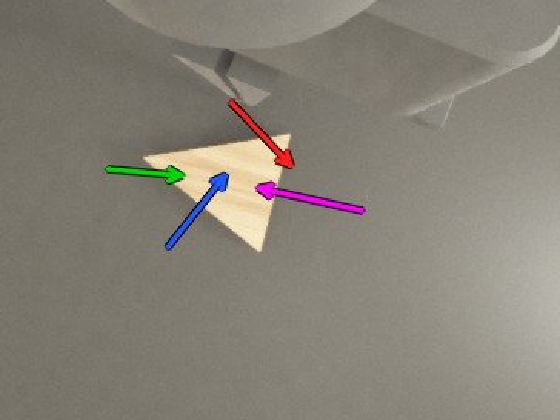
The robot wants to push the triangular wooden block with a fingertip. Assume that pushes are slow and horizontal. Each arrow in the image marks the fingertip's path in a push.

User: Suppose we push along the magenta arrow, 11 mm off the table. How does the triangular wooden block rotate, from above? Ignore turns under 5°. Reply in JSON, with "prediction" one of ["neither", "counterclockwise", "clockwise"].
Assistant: {"prediction": "neither"}
